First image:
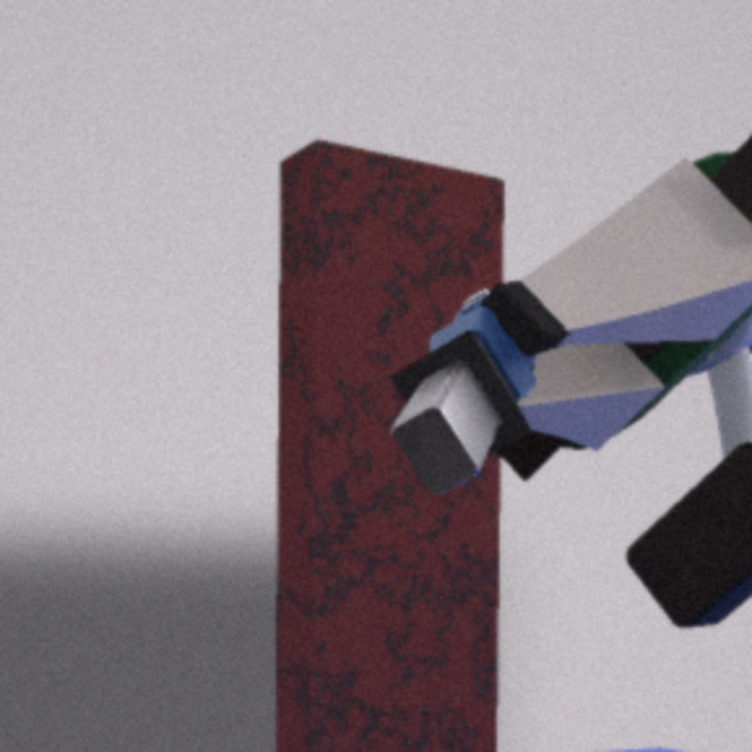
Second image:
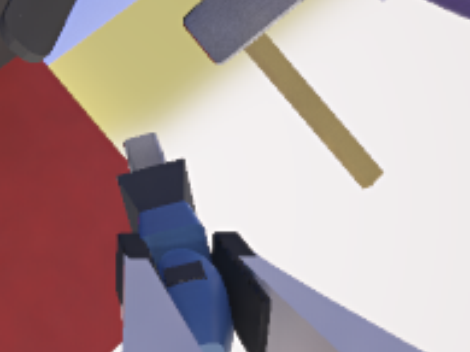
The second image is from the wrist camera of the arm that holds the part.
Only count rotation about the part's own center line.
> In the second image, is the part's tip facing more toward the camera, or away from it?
Away
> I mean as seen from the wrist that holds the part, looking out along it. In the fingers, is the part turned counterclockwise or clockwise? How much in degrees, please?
Counterclockwise, 17°
